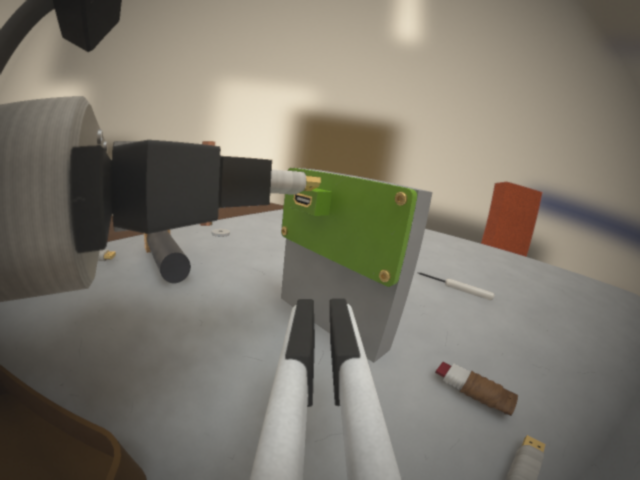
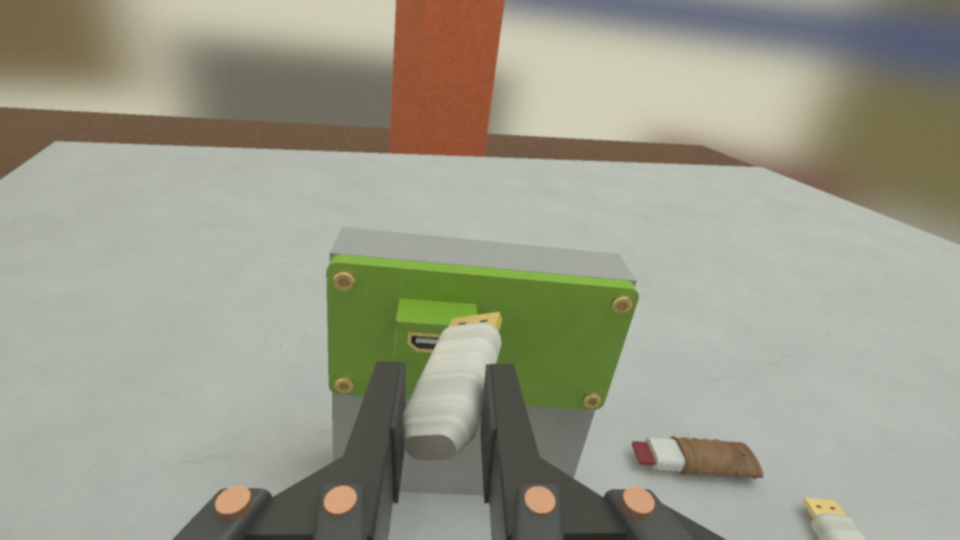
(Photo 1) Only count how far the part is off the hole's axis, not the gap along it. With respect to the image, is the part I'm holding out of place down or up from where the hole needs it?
up

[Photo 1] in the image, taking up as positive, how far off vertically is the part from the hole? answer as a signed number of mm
+8.6 mm

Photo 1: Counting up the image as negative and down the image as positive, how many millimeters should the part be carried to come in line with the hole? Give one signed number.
+8.6 mm

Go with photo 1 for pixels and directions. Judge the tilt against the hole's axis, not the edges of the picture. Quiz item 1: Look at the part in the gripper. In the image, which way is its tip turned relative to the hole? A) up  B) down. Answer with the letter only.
B

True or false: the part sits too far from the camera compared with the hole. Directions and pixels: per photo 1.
False

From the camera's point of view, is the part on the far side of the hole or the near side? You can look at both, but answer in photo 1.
The near side

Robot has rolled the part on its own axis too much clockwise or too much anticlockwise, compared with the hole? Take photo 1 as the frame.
anticlockwise

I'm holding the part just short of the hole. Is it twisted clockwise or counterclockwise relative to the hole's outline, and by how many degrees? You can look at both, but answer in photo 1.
Counterclockwise, 22 degrees.

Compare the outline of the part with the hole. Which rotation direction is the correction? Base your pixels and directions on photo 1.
Clockwise

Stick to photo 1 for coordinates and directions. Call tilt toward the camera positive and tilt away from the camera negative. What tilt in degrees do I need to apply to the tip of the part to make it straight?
-14°

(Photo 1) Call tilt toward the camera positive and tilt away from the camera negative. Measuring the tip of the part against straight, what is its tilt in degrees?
+14°
